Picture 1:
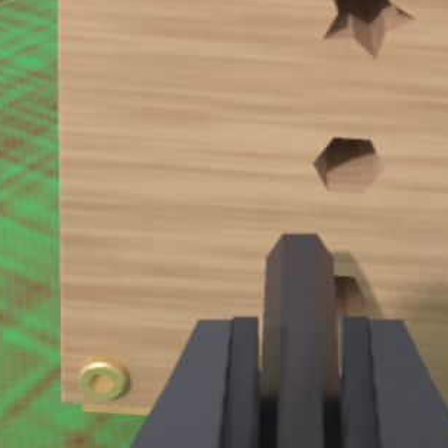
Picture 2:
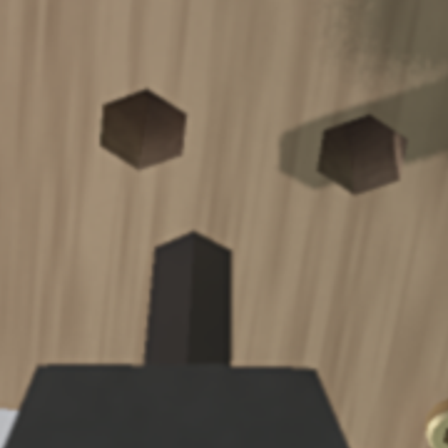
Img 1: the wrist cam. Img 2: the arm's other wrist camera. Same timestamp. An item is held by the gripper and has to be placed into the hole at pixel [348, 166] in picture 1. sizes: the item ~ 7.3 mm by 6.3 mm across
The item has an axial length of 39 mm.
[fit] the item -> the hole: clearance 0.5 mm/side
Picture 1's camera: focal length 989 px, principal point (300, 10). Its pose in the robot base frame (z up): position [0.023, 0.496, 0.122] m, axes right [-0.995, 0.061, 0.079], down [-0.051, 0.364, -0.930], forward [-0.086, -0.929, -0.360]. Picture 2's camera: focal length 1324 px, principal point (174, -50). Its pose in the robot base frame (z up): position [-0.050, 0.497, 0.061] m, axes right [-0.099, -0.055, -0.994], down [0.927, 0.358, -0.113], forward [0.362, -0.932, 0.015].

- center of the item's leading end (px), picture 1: (299, 256)
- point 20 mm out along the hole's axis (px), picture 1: (359, 269)
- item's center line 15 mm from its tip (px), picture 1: (300, 352)
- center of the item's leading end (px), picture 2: (193, 265)
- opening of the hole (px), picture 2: (143, 130)
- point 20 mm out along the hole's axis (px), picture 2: (120, 276)
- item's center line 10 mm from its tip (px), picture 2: (188, 351)
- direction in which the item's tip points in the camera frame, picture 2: [0.05, -0.41, 0.91]
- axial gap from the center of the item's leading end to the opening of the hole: 10.8 mm
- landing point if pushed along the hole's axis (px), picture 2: (198, 188)
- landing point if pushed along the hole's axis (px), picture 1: (299, 202)
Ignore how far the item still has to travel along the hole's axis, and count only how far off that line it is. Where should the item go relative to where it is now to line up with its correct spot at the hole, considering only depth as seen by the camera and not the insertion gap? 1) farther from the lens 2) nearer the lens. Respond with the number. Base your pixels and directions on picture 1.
2
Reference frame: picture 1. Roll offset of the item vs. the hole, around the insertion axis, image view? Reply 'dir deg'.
ccw 5
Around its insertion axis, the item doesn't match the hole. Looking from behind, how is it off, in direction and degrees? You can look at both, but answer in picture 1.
Counter-clockwise by 5°
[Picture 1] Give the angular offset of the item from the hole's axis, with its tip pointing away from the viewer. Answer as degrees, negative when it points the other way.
-1
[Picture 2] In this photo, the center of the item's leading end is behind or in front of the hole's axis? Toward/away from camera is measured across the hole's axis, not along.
behind
